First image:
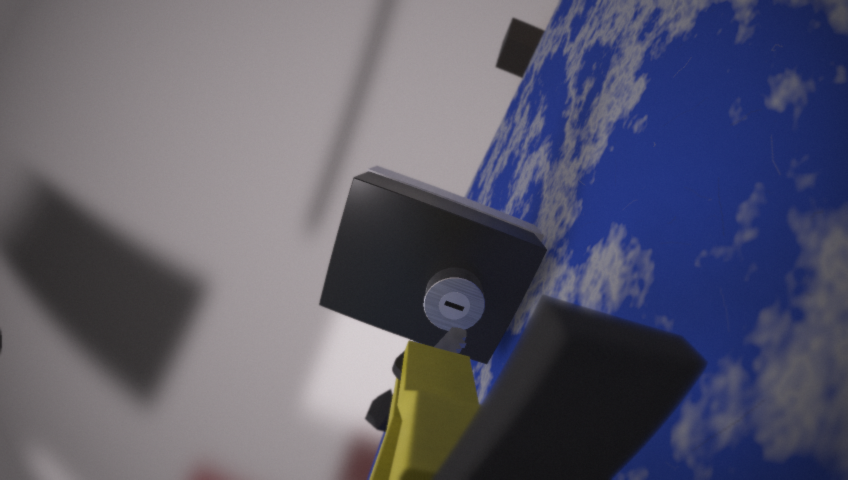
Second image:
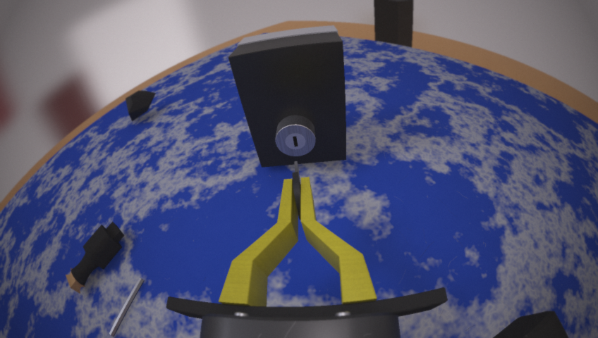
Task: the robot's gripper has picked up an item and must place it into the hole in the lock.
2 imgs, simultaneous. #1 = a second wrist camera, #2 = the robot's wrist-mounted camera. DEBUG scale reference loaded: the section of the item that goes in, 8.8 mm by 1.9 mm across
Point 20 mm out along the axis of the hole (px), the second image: (294, 159)
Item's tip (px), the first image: (462, 331)
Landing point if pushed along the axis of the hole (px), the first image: (461, 306)
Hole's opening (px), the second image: (295, 141)

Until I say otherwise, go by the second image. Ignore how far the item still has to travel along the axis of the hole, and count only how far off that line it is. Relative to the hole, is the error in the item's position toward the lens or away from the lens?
Away from the lens

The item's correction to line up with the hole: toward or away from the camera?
Toward
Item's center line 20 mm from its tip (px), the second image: (297, 179)

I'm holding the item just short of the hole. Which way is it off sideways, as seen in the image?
Right.

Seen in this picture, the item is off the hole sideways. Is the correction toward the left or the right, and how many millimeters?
Toward the left, 1 mm
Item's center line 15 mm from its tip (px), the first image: (452, 344)
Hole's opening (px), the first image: (454, 305)
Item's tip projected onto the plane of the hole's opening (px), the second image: (297, 145)
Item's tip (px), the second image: (296, 165)

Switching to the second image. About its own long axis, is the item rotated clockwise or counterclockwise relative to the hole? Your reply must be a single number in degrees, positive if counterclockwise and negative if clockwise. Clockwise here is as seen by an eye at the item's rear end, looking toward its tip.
1

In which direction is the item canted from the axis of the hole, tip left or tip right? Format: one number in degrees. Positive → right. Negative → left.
-2

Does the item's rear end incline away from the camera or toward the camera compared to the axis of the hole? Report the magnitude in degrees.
20° toward

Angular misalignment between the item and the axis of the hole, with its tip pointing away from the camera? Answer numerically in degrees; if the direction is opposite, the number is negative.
20
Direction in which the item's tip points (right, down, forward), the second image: [-0.04, -0.41, 0.91]
